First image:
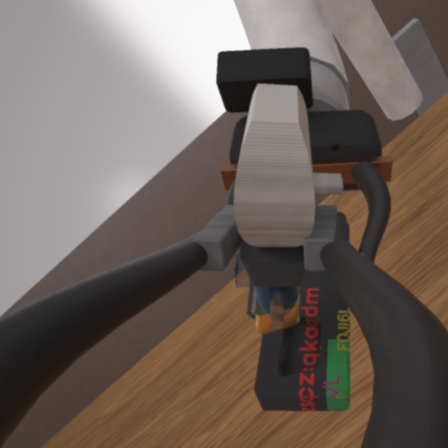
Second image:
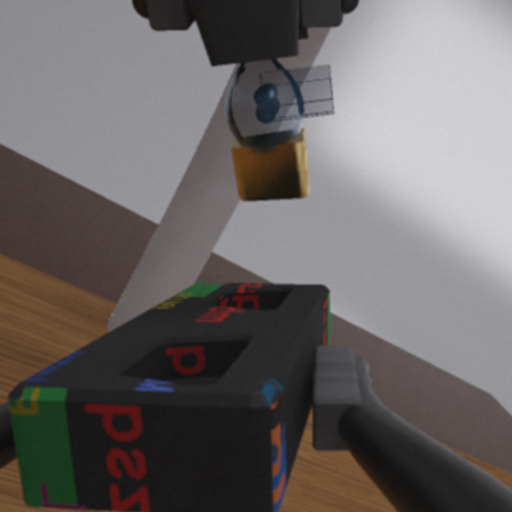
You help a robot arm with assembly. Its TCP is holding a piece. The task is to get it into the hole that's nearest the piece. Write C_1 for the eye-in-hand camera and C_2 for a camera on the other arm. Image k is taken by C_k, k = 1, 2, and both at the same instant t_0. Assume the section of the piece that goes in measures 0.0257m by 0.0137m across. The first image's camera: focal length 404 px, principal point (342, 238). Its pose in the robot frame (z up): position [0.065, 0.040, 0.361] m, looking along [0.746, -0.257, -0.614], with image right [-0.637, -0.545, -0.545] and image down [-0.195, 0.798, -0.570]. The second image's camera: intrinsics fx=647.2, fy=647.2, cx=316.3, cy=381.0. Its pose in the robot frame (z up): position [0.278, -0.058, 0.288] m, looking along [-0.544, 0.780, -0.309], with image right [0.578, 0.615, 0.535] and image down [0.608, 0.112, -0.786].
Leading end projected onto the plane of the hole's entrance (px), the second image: (278, 299)
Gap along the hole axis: 22.3 mm
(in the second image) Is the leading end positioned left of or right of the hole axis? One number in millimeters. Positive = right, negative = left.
5.8
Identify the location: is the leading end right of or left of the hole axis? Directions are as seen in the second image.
Right
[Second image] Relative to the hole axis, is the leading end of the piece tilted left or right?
Right
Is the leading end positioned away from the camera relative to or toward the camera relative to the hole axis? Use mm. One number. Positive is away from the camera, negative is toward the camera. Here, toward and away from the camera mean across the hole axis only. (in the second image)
-3.0
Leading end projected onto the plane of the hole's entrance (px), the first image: (285, 337)
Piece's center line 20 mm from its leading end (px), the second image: (261, 81)
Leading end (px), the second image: (276, 189)
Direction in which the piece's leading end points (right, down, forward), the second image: [0.11, 0.89, 0.45]
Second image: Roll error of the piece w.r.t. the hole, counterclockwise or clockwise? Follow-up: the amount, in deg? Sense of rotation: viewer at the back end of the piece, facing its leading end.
Counterclockwise, 6°
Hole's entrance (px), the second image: (251, 297)
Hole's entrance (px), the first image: (301, 342)
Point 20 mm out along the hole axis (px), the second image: (248, 201)
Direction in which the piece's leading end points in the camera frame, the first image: [-0.09, 0.79, 0.61]
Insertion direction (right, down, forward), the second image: [0.00, 0.95, 0.30]
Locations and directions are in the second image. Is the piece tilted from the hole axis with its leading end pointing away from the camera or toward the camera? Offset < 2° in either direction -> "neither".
Away
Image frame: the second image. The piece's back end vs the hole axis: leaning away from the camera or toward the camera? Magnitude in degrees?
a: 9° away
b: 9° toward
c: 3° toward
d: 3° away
b
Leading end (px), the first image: (278, 305)
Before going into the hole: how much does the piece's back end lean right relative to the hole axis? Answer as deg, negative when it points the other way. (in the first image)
8
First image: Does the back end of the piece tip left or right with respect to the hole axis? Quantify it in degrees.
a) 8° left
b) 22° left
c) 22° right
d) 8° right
d
